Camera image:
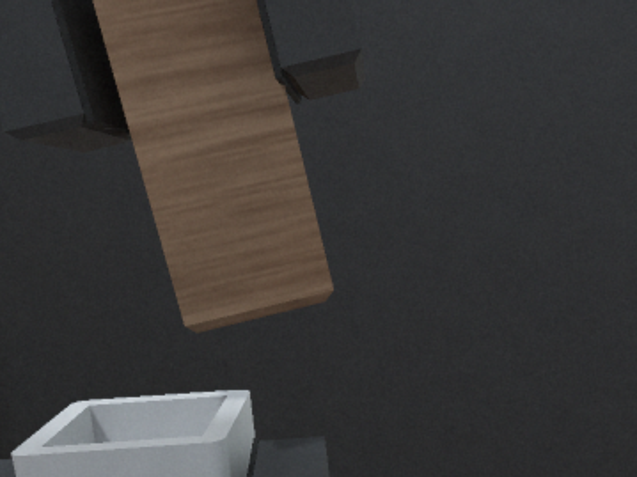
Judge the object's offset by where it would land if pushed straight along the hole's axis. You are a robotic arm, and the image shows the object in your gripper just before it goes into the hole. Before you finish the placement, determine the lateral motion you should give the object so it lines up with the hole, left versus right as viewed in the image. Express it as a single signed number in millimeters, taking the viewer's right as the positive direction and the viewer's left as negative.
-15.8 mm
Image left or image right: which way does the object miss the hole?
Image right
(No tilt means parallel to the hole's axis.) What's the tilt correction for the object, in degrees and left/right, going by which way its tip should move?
8° left
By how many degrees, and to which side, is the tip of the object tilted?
8° to the right
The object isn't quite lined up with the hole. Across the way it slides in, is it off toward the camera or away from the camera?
toward
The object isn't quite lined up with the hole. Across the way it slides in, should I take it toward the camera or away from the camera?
away
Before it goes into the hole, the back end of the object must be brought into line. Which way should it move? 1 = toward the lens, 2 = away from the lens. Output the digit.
1
